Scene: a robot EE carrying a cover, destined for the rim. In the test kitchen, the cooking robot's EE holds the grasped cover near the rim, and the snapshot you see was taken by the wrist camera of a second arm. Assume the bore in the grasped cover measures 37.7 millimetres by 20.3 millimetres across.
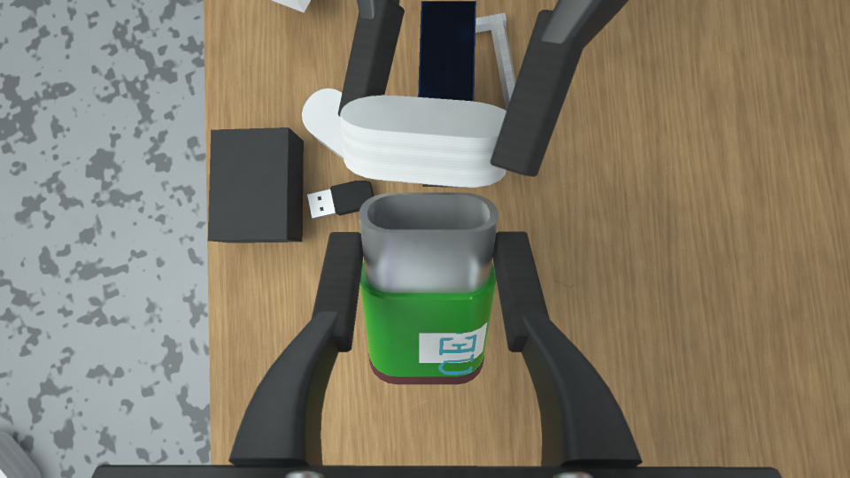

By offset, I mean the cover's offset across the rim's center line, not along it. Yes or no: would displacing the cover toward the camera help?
Yes

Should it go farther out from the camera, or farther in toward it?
Farther in toward the camera, 7.5 mm.

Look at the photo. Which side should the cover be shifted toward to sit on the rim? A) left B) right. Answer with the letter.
B

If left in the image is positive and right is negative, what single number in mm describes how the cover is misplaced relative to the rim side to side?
+1.0 mm

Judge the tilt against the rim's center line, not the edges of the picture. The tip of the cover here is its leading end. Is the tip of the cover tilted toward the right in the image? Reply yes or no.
no

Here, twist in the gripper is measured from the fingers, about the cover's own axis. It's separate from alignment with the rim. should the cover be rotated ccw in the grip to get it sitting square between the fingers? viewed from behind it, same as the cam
no

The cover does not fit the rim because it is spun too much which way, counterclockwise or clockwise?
clockwise

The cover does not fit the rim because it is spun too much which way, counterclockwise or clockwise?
clockwise

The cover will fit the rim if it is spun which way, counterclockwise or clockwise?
counterclockwise
